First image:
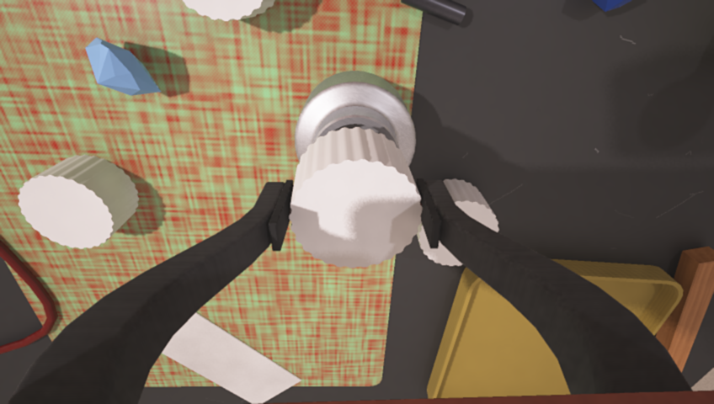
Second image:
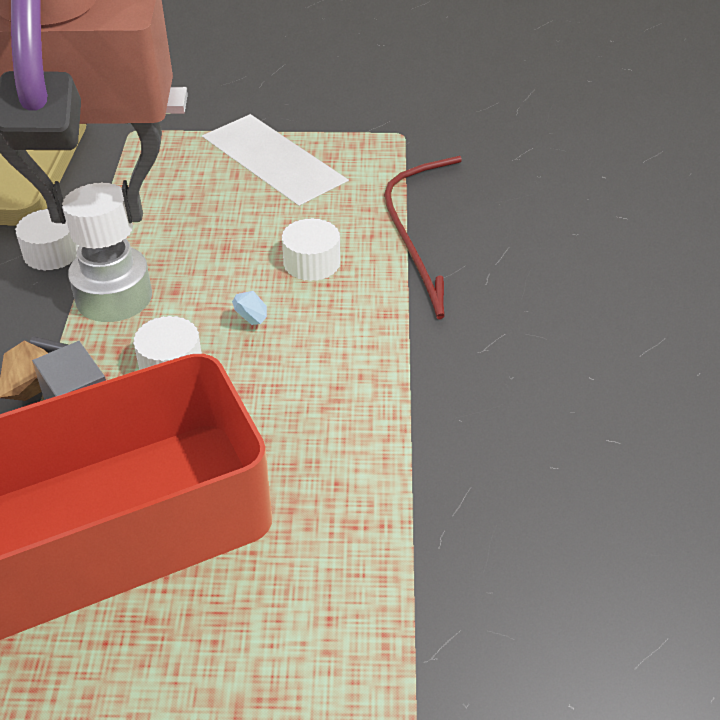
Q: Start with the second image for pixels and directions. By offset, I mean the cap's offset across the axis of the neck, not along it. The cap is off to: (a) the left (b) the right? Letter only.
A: b
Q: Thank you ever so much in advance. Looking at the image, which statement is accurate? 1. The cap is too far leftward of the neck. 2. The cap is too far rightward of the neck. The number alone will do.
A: 2
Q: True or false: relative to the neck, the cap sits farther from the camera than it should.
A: True
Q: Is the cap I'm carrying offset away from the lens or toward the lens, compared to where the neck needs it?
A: It's offset away from the lens.
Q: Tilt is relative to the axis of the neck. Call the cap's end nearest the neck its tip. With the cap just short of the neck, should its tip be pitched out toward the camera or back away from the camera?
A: Back away from the camera
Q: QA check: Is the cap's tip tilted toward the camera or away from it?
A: The tip is tilted 4.1° toward the camera.
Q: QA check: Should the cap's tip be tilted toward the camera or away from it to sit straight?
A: The tip should be tilted 4.1° away from the camera.
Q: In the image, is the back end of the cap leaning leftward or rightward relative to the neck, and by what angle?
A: Leftward, 1.8°
